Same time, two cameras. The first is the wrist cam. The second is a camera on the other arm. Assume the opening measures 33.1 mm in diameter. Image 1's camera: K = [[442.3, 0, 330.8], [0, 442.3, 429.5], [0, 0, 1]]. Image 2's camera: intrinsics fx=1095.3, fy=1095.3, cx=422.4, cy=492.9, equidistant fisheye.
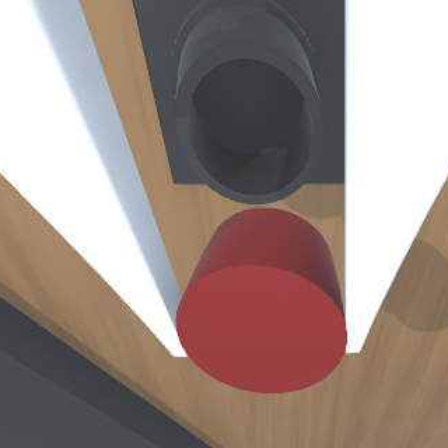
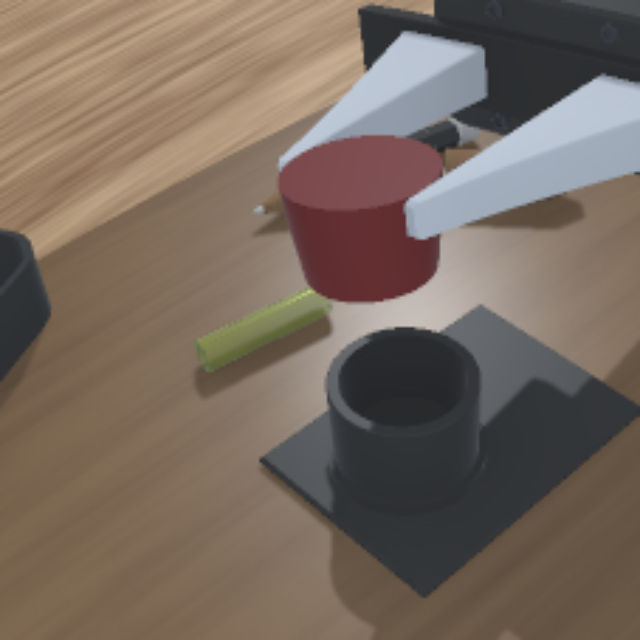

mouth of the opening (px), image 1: (252, 134)
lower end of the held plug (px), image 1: (271, 269)
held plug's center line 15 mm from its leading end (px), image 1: (266, 311)
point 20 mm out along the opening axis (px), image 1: (255, 174)
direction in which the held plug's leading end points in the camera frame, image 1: [-0.01, -0.82, 0.58]
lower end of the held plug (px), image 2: (371, 265)
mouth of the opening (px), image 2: (403, 378)
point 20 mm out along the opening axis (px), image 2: (400, 319)
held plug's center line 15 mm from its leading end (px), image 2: (364, 206)
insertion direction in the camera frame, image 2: [0.02, 0.63, 0.78]
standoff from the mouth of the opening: 43.4 mm
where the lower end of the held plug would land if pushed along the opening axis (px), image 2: (380, 402)
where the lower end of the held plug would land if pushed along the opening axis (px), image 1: (261, 171)

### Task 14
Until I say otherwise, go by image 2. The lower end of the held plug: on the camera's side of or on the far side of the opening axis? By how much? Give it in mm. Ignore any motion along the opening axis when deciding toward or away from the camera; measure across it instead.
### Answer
7.8 mm to the camera's side

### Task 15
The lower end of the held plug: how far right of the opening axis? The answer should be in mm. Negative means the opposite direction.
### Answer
-5.9

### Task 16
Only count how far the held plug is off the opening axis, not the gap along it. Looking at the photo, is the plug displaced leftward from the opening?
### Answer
Yes

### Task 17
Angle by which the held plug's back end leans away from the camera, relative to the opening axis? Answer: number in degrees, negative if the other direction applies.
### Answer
7.6

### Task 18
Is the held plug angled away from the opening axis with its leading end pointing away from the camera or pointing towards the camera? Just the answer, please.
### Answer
towards

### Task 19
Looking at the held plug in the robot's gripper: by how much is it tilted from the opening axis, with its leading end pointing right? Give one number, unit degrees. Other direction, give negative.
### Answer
3.0

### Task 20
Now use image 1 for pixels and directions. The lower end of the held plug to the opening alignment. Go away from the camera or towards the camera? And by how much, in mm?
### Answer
9.7 mm towards

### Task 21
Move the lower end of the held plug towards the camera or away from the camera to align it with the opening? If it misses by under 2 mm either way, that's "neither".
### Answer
towards

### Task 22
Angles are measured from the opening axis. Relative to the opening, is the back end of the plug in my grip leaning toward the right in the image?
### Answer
No

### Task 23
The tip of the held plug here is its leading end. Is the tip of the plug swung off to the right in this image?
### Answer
Yes.
